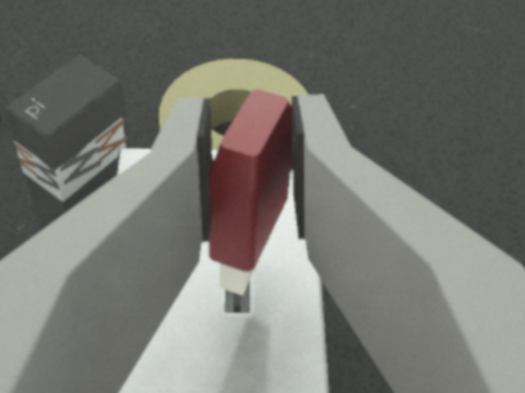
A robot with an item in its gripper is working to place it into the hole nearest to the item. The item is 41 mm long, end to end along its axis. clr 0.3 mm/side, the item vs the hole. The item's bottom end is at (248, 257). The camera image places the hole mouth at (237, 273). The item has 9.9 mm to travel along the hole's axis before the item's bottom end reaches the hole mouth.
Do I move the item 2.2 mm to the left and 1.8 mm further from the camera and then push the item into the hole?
No. Swing the item's rear end 5° nearer to the camera, pivoting on its tip. Turn it 22° anticlockwise, as seen from its rear end. Then make that move, and guide it straight in.

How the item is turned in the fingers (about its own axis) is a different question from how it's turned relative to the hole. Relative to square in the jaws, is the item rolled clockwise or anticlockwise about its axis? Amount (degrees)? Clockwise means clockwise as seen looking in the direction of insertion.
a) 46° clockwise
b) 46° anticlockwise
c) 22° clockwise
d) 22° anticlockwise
c

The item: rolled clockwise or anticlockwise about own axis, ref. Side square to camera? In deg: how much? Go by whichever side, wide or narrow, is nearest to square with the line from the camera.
19° clockwise
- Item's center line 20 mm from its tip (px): (251, 196)
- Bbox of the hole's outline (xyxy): [224, 236, 250, 313]
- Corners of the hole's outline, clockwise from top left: (225, 236), (249, 237), (250, 313), (224, 312)
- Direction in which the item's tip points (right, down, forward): [-0.05, 0.69, 0.73]
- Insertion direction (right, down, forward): [-0.05, 0.62, 0.78]
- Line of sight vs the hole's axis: 31°
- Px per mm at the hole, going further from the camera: 3.8
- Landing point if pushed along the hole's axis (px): (246, 281)
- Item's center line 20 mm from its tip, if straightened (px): (251, 203)
